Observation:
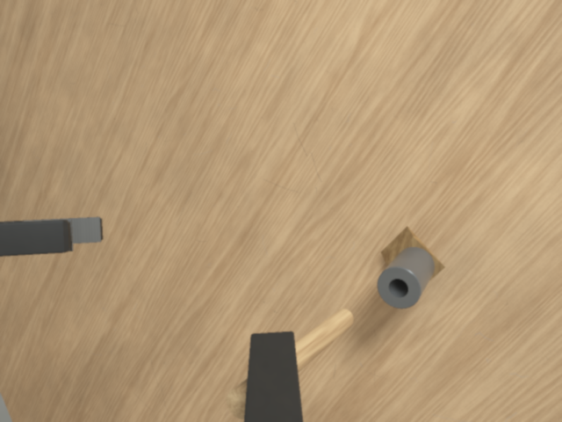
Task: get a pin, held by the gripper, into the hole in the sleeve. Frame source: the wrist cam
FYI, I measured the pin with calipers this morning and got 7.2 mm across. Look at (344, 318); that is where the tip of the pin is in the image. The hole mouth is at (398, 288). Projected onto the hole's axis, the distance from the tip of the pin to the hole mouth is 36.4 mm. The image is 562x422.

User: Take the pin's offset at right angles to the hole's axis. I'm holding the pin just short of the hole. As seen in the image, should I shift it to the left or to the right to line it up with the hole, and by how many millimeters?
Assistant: To the right, 11.5 mm

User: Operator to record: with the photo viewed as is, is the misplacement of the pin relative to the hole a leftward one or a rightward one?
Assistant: Leftward

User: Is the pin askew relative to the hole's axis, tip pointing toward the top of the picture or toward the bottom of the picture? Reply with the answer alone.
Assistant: Down

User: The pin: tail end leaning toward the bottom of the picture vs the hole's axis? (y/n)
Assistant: No

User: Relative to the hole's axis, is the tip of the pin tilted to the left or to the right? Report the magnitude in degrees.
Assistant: Right, 1°

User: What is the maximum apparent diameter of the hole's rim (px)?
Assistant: 21 px

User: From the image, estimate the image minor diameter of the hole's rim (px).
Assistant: 18 px

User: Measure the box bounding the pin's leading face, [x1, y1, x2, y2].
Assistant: [335, 308, 353, 327]

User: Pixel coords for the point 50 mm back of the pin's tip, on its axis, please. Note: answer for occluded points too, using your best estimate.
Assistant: (279, 370)

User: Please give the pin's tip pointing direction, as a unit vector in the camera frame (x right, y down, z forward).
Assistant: [0.49, -0.08, 0.87]

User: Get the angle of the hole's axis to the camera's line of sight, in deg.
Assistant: 24°

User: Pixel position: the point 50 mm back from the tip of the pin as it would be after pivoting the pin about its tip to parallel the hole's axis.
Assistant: (283, 387)

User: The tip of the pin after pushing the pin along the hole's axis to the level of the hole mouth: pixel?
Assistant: (372, 286)
